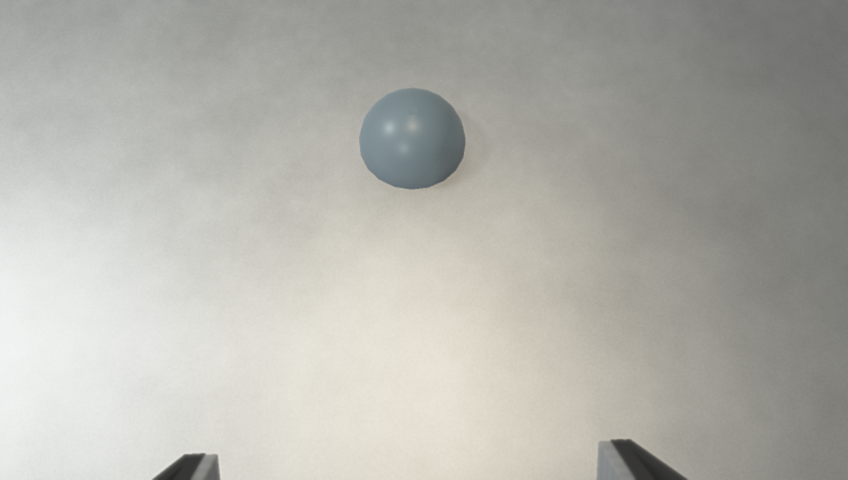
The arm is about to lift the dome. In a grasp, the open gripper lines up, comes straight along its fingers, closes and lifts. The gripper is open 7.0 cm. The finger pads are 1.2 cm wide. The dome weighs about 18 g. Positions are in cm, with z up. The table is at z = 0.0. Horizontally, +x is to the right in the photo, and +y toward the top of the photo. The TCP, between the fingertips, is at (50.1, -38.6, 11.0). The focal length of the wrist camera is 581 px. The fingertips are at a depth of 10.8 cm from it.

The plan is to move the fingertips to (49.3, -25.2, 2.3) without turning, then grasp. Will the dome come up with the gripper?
No.

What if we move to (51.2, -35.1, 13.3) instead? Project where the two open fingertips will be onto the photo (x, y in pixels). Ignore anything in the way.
(276, 264) and (674, 255)

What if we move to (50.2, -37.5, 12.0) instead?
(219, 412) and (610, 400)
